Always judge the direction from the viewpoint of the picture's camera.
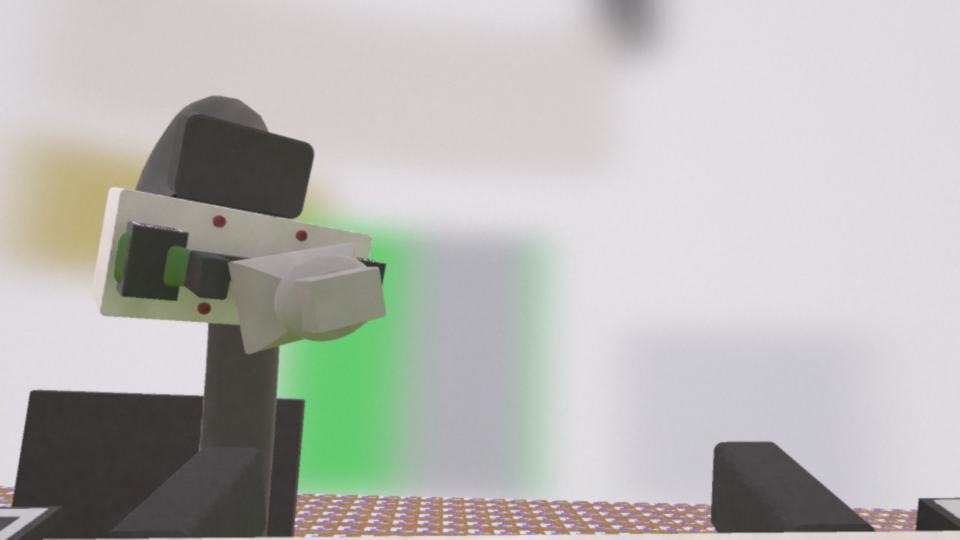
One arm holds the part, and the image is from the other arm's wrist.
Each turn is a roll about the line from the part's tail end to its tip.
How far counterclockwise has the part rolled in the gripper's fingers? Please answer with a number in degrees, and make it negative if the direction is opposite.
18
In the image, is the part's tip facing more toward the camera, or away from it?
toward
